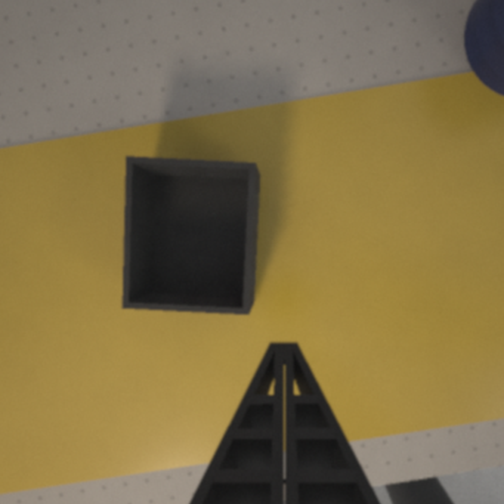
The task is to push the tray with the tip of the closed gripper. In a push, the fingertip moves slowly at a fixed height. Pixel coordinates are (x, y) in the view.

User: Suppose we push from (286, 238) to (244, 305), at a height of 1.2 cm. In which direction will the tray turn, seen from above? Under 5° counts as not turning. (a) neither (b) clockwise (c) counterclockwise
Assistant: b
